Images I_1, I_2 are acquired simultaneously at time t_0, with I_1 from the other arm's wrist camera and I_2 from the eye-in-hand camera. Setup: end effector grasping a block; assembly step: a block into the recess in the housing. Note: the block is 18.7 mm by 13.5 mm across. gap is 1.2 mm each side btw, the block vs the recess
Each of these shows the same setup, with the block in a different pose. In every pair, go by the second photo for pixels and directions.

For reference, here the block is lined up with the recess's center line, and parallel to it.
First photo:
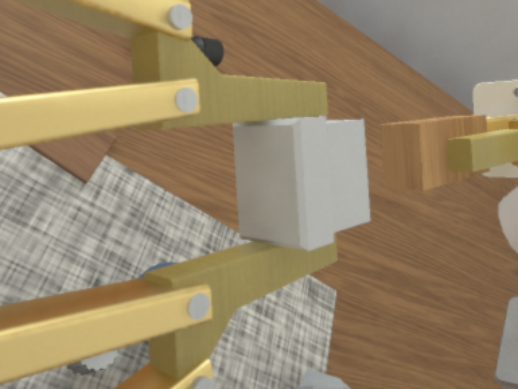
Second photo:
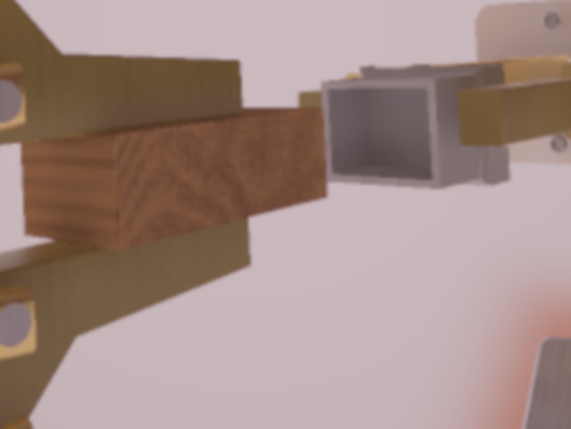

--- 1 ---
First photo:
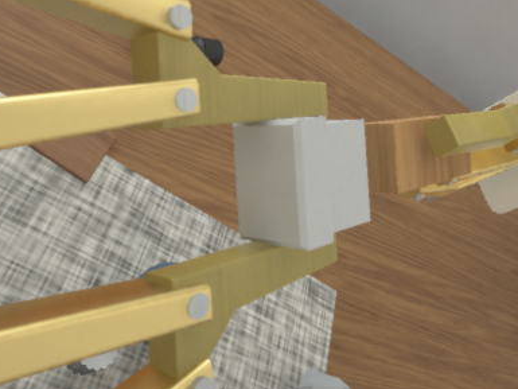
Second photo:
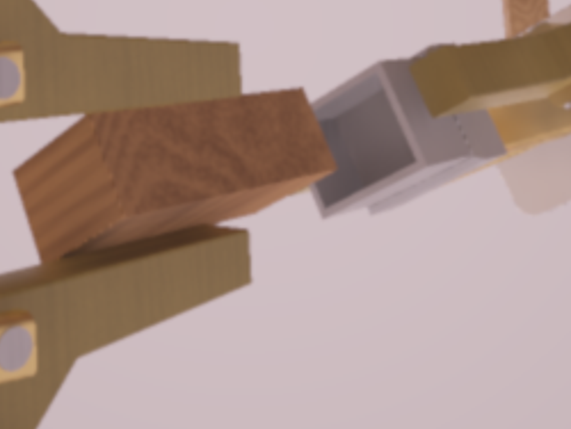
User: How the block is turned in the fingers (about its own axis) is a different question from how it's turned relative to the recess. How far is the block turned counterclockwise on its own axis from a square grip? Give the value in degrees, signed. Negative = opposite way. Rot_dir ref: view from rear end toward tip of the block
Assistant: 25
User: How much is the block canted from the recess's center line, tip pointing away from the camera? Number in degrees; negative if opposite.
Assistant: 0
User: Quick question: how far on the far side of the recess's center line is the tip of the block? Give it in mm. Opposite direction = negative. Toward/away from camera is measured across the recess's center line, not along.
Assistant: 1.0
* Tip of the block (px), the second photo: (279, 151)

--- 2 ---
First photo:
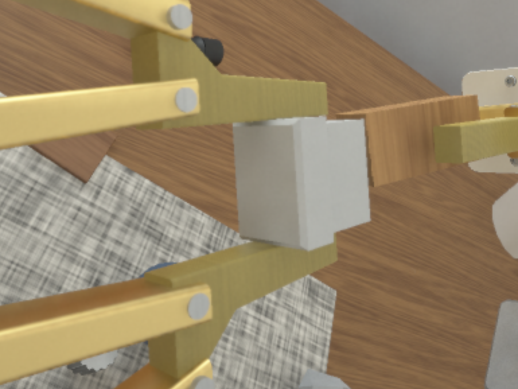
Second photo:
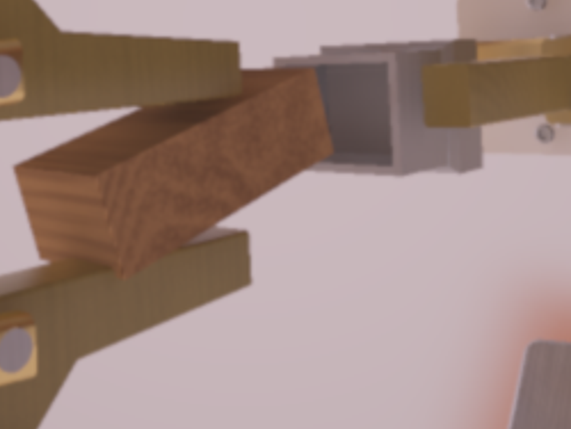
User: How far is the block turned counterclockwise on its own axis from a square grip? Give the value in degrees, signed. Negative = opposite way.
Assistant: -1
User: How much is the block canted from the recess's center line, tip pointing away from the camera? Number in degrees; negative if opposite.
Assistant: -6
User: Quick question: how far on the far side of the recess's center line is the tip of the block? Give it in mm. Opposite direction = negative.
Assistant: 3.8
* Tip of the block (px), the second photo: (278, 108)

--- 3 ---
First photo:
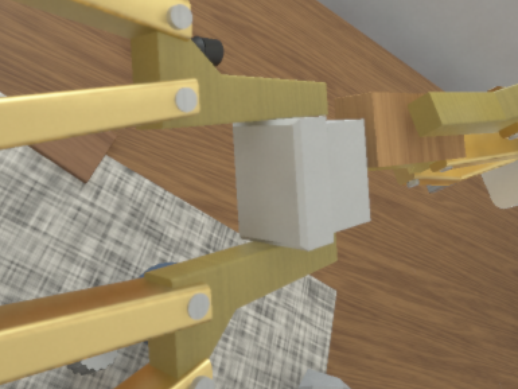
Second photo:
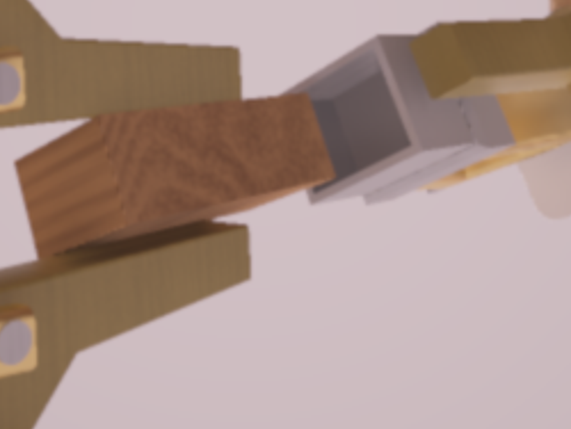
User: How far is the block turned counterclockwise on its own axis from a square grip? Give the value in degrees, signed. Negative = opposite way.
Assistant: 19
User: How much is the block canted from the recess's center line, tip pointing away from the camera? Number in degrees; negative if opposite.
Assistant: 4
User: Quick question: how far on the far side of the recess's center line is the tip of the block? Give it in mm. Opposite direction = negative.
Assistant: 8.1
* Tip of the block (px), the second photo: (277, 152)
